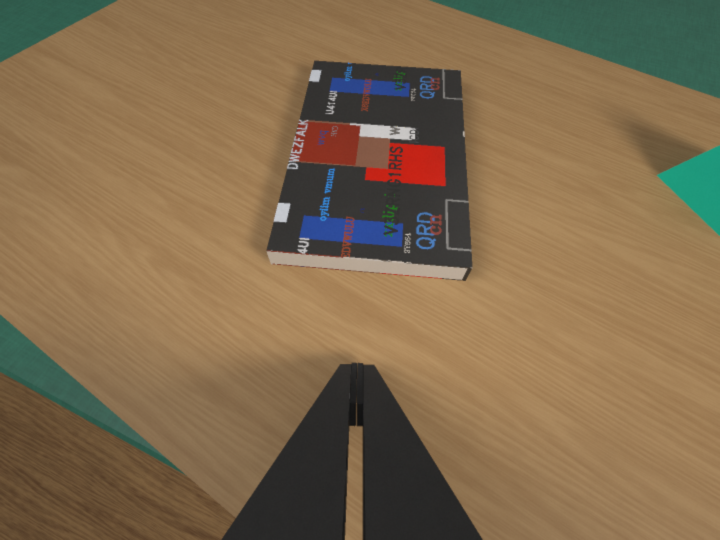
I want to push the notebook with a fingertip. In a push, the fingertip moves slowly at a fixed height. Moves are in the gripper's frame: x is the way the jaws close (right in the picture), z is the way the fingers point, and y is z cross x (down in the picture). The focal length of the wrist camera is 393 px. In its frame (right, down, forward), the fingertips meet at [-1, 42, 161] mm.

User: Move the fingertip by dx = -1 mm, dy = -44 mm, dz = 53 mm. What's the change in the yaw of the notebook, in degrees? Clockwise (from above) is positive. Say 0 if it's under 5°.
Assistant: 0

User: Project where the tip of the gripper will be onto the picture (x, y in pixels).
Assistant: [357, 235]
